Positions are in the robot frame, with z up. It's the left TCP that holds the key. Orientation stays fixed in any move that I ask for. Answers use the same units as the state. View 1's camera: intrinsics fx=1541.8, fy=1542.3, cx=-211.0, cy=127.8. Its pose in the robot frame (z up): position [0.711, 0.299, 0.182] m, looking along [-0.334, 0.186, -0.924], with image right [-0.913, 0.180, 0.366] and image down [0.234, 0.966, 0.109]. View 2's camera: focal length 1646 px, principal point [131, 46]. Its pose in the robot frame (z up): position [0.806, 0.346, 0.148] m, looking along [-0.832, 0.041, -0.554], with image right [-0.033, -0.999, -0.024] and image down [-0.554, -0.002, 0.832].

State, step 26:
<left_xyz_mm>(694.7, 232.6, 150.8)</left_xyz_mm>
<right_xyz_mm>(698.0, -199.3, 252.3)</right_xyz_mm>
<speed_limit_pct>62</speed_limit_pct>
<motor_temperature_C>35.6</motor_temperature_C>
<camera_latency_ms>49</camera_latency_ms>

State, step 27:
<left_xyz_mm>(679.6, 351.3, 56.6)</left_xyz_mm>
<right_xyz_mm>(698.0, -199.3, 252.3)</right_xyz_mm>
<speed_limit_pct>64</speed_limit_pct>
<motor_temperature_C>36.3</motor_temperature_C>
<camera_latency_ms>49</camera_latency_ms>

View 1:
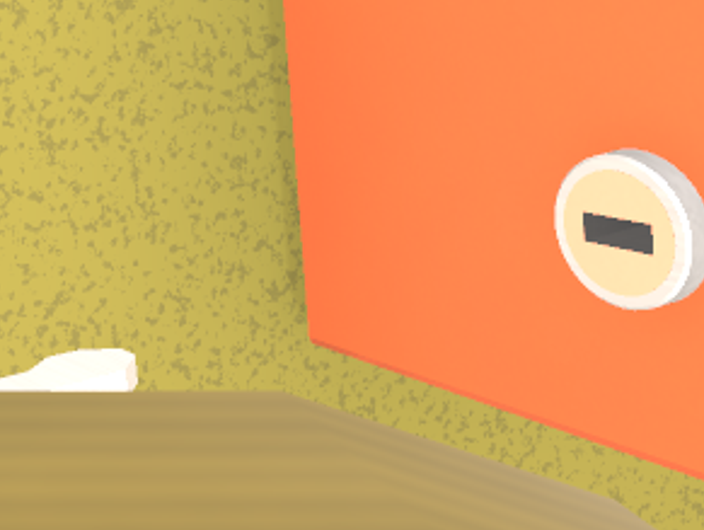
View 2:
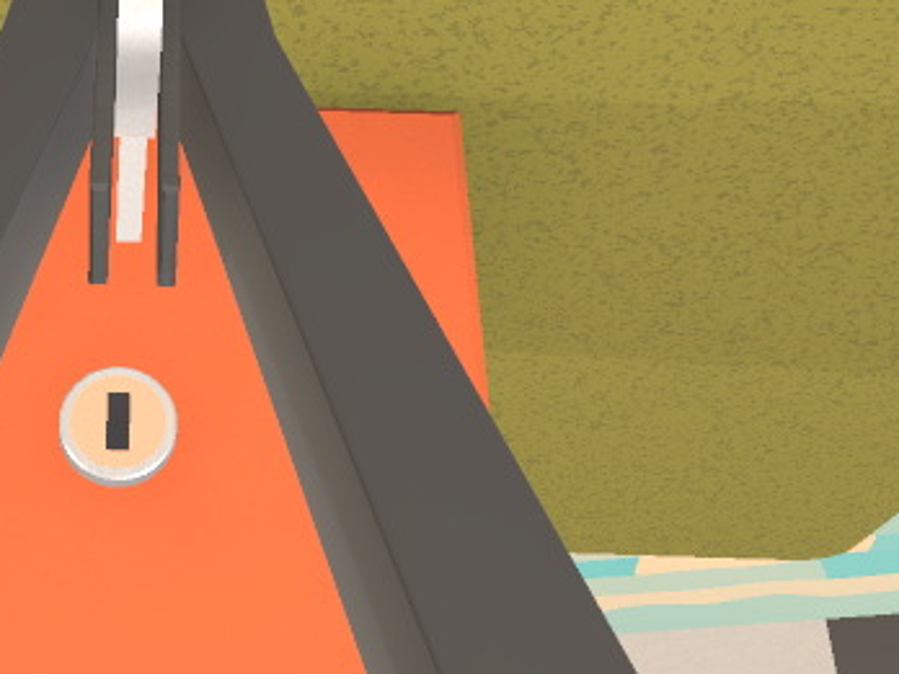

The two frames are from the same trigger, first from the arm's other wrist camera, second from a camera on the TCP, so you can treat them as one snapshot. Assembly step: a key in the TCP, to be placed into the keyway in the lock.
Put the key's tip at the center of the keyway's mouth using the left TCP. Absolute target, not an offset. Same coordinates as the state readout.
(616.6, 355.1, 56.6)
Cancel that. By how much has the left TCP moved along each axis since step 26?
(-15.1, 118.7, -94.2)
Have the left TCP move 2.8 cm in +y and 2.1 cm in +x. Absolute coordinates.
(700.6, 379.3, 56.6)
